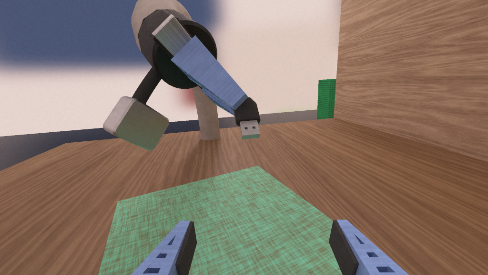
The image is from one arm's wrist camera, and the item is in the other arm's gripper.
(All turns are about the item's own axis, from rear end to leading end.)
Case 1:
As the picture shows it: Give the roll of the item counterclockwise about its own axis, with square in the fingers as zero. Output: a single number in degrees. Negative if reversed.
-29
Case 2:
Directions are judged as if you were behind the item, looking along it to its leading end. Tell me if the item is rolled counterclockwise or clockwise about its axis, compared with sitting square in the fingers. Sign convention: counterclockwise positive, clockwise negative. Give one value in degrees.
+29
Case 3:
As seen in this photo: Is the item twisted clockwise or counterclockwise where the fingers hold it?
clockwise
